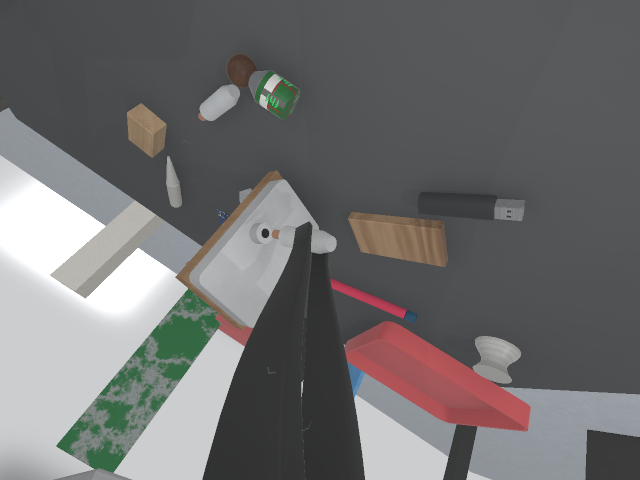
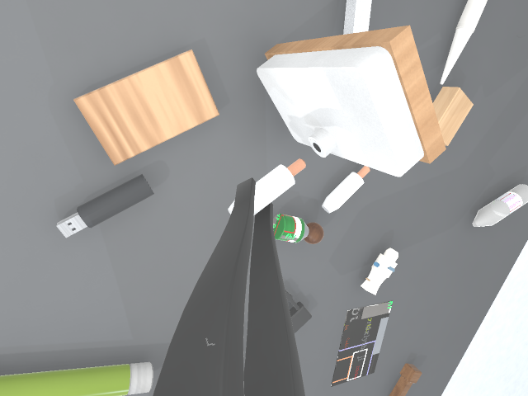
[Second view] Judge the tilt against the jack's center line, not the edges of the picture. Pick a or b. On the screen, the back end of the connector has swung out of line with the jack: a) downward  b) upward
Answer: b
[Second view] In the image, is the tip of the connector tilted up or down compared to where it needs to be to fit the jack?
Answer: down
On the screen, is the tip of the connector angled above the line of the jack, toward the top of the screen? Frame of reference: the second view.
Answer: No
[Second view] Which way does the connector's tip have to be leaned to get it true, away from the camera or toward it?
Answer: Toward
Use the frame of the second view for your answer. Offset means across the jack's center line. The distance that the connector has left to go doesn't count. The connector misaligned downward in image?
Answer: Yes
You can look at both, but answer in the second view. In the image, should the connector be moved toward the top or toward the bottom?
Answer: Top
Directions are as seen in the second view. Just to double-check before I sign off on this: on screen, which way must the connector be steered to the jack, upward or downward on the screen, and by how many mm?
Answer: Upward, 1.3 mm
